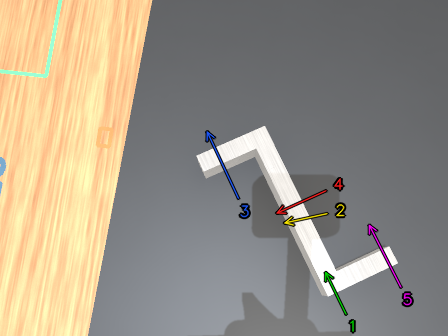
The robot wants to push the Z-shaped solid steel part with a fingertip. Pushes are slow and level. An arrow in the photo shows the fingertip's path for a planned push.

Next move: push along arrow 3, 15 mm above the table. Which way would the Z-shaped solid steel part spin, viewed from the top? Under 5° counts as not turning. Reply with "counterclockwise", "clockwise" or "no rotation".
clockwise
